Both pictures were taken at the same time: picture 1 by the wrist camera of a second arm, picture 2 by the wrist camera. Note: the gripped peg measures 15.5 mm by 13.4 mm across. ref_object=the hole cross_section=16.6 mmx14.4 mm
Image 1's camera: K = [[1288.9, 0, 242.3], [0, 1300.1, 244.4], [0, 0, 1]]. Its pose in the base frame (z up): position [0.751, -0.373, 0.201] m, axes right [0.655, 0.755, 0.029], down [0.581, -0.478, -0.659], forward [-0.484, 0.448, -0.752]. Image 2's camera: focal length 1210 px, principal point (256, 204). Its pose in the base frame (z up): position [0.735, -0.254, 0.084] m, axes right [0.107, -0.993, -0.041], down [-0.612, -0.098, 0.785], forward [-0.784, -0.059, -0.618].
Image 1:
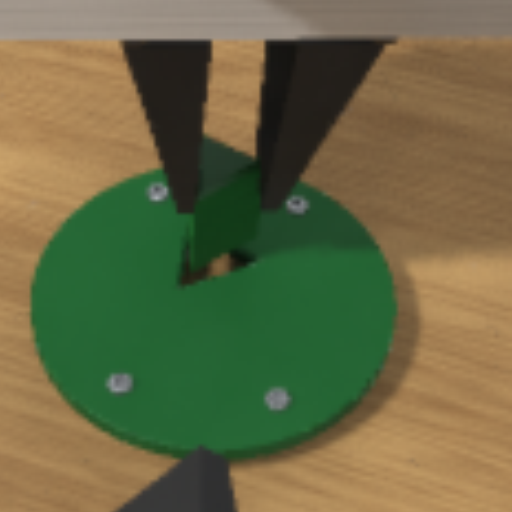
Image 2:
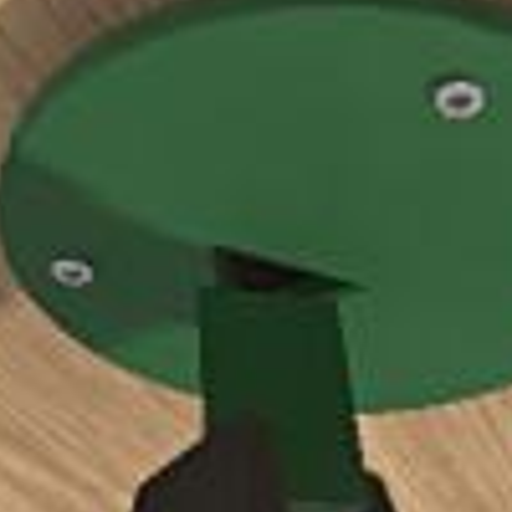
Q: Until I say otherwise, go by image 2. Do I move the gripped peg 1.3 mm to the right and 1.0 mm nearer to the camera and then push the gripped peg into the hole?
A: Not yet. Swing the gripped peg's back end 6 deg to the left and 10 deg further from the camera, pivoting on its tip. Twist it 10 deg clockwise, as seen from its back end. Then make that move, and push it straight in.
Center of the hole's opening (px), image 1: (209, 255)
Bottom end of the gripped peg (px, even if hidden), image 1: (211, 240)
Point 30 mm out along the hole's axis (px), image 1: (211, 145)
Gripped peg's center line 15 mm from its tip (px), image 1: (215, 199)
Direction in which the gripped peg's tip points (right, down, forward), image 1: [-0.07, 0.50, 0.86]
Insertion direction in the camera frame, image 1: [-0.03, 0.66, 0.75]
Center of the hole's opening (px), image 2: (270, 291)
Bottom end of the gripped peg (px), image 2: (257, 314)
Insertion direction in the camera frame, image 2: [0.04, -0.78, 0.62]
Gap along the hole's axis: 2.4 mm
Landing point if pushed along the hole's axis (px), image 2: (258, 296)
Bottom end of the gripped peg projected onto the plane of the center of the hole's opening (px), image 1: (210, 248)
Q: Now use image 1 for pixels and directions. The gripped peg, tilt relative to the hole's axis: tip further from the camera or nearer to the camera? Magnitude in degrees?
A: 11 deg further
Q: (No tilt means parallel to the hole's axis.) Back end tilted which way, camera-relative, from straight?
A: Toward the camera.
